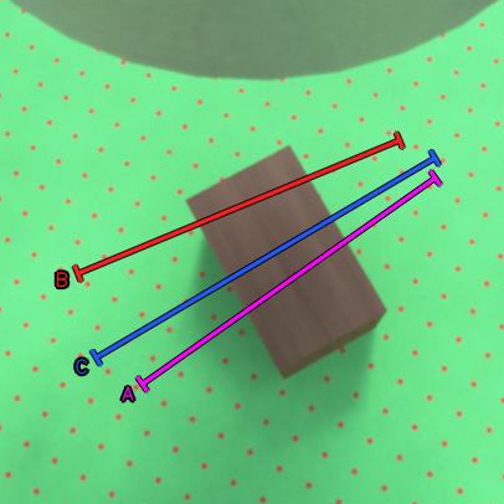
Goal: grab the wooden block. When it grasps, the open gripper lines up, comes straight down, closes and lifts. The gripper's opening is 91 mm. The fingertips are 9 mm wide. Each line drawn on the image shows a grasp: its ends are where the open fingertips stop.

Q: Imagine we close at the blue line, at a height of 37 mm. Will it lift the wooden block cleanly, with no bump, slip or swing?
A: No.
